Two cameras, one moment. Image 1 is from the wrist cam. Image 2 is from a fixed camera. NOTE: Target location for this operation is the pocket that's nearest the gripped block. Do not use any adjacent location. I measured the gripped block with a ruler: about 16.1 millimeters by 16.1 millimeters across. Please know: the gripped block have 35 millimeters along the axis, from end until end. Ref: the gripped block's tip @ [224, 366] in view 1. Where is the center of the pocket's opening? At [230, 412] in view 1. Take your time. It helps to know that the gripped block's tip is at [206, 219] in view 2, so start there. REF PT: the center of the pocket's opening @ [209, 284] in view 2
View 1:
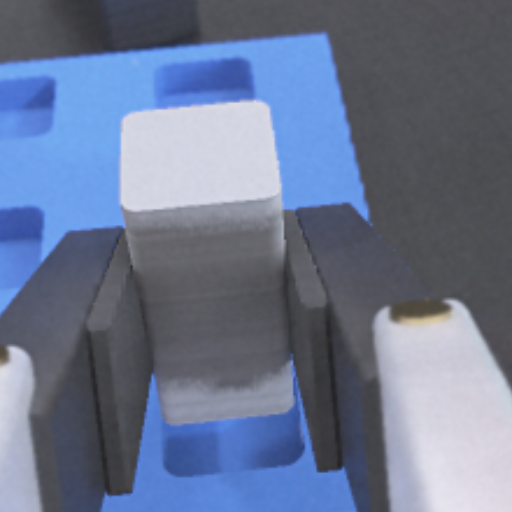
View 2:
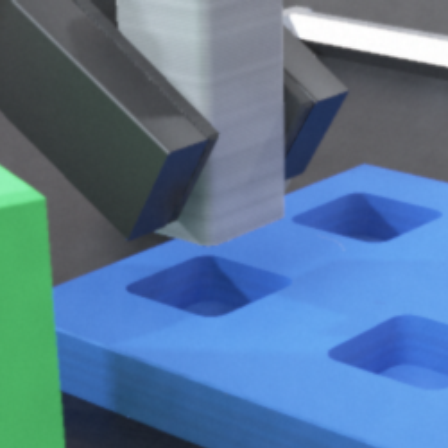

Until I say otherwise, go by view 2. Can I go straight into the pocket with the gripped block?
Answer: Yes. It's lined up and straight, so guide it straight in.
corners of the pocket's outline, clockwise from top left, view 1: [160, 366], [291, 352], [307, 463], [162, 479]
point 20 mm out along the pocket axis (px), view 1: [217, 310]
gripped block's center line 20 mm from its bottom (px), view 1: [210, 253]
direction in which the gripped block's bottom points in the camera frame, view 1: [0.05, 0.75, 0.66]
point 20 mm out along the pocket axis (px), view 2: [204, 144]
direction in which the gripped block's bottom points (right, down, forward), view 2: [0.03, 0.89, 0.45]
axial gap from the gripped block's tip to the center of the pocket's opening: 9.5 mm
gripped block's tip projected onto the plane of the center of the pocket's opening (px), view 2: [208, 284]
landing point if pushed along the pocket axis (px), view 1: [230, 413]
